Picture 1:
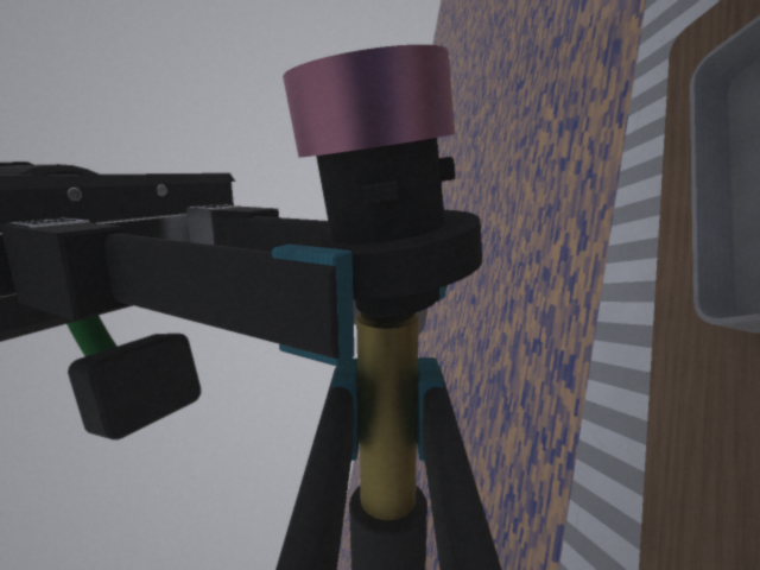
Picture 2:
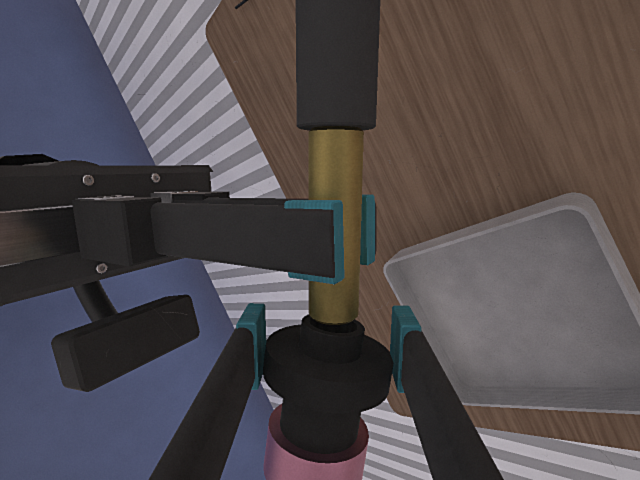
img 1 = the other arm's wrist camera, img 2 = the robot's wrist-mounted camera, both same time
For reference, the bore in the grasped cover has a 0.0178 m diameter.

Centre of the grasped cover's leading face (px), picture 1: [397, 300]
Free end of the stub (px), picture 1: [387, 313]
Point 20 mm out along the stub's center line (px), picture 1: [387, 242]
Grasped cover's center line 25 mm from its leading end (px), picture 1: [385, 209]
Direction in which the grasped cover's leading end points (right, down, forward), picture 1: [0.14, 0.94, 0.32]
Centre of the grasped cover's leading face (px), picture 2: [333, 323]
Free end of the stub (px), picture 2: [333, 315]
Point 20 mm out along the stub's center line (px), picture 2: [332, 366]
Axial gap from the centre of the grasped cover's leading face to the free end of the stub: 4.4 mm
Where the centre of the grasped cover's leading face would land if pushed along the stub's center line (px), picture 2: [333, 311]
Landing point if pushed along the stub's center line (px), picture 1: [397, 315]
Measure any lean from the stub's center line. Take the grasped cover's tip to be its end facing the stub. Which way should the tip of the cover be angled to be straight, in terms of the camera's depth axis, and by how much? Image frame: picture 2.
Toward the camera, 4.8°
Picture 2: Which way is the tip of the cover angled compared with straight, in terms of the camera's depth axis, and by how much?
Away from the camera, 4.8°
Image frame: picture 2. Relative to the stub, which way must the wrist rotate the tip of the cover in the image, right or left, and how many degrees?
Left, 7.0 degrees
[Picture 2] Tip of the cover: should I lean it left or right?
Left.
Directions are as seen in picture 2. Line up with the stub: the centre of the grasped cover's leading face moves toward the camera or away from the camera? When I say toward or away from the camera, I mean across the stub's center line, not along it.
Toward
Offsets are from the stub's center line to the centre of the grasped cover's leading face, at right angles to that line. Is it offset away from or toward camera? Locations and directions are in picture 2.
Away
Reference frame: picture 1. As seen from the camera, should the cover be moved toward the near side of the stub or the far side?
far
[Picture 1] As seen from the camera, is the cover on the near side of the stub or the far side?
near
